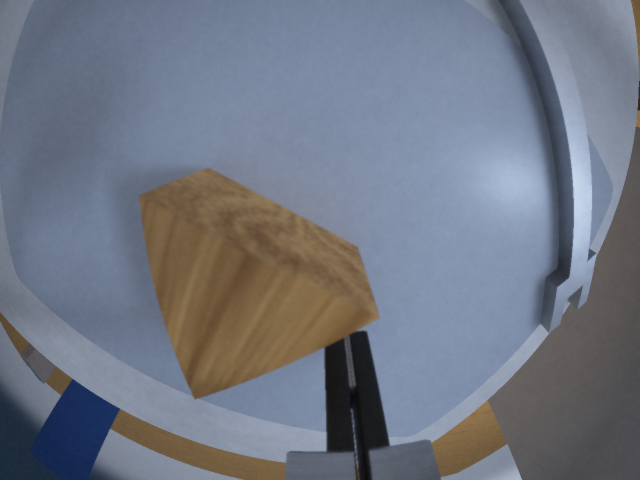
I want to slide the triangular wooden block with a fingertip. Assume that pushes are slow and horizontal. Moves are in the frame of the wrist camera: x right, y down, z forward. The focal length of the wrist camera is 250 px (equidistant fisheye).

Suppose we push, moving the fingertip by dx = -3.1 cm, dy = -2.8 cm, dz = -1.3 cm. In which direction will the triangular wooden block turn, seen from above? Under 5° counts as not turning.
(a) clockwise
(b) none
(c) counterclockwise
b

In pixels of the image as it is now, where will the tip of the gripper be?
(267, 286)

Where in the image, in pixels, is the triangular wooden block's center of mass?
(242, 289)

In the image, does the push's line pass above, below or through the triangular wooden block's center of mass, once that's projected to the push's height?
Through it
